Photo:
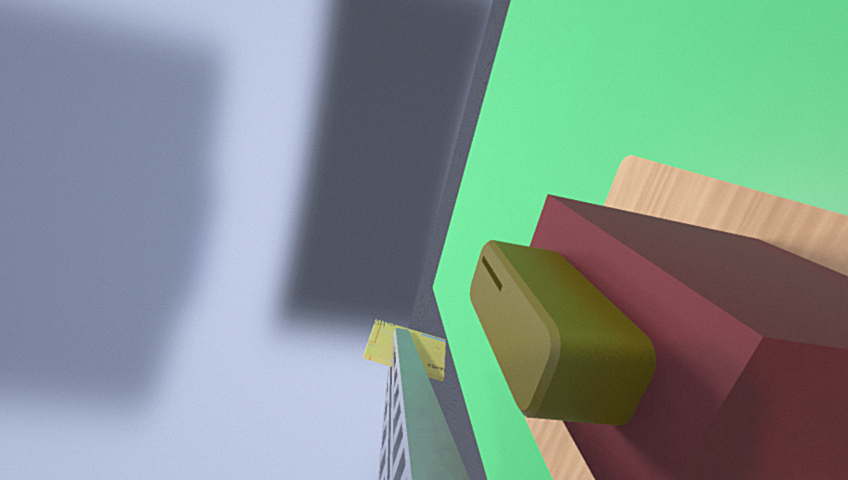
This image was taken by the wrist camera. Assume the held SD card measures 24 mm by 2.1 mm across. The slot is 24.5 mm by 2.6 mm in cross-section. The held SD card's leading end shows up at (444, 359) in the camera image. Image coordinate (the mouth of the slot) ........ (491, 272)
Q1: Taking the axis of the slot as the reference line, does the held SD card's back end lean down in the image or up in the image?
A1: Up

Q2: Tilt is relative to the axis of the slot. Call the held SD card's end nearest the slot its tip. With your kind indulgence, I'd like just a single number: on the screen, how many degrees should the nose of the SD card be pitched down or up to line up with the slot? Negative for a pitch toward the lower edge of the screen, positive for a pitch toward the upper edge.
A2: +9°

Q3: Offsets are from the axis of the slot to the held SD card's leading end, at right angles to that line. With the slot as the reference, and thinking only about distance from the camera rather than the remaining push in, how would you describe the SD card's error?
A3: Further from the camera than the target

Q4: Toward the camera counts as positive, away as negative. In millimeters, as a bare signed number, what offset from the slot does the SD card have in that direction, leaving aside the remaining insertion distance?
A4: -30

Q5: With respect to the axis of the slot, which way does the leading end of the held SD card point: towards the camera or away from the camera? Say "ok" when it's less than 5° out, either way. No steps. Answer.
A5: Towards
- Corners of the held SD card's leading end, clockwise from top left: (445, 339), (444, 377), (442, 381), (444, 343)
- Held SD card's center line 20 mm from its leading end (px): (397, 345)
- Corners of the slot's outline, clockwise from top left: (483, 254), (502, 285), (500, 292), (481, 260)
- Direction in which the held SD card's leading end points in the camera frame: [0.96, 0.29, 0.04]
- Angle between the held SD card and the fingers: 101°
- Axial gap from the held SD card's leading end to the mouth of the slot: 5 mm
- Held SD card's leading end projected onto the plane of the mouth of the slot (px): (455, 360)
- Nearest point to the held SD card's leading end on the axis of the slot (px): (479, 270)
